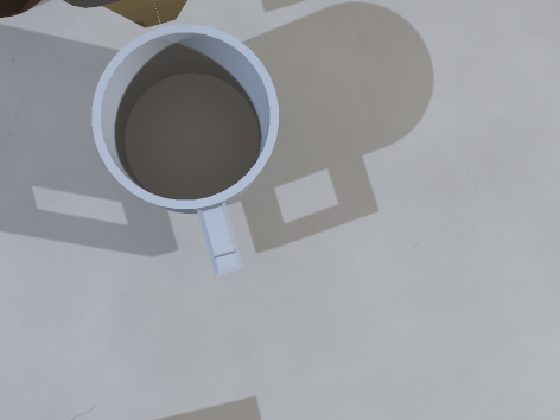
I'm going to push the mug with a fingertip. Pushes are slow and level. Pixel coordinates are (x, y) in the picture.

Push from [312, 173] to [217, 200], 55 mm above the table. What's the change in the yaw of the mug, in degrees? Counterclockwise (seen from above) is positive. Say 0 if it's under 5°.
-31
